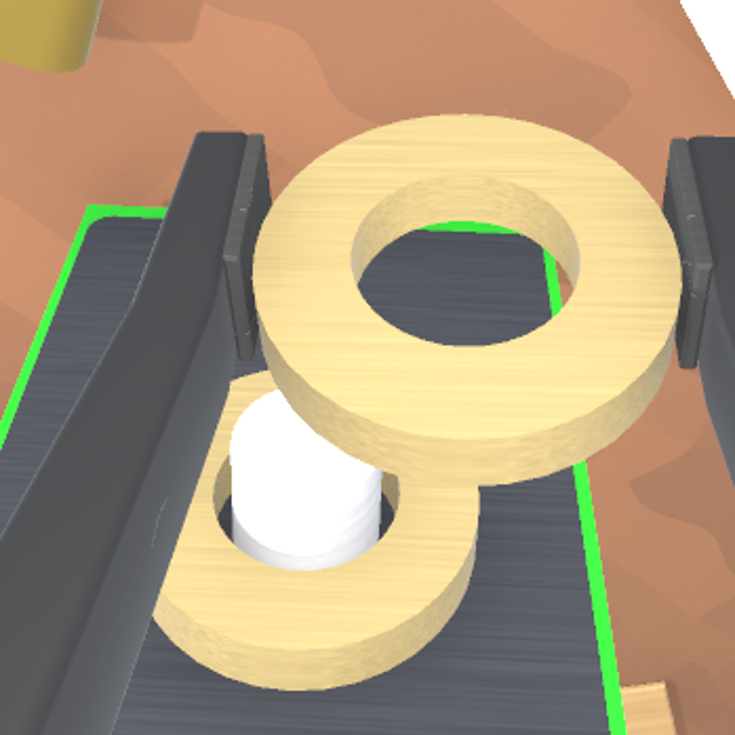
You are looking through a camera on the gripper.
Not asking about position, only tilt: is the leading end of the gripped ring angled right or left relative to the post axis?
Right
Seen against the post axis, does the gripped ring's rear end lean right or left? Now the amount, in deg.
Left, 4°
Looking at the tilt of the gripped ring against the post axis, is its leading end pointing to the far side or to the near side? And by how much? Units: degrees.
Far side, 9°
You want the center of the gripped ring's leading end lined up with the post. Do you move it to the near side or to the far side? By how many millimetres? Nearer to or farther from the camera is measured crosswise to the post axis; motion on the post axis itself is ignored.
Far side, 10.0 mm
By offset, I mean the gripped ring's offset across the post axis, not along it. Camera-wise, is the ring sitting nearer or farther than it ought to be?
nearer
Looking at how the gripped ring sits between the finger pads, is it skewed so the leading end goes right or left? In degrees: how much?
0°
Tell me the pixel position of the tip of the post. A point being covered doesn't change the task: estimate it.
[307, 440]
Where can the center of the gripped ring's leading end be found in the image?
[464, 301]
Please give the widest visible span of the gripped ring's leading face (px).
415 px
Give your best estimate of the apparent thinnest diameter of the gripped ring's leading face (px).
325 px
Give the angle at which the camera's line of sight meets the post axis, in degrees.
44°
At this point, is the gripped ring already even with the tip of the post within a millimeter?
No
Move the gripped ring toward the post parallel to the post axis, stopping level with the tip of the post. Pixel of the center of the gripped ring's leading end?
[448, 505]
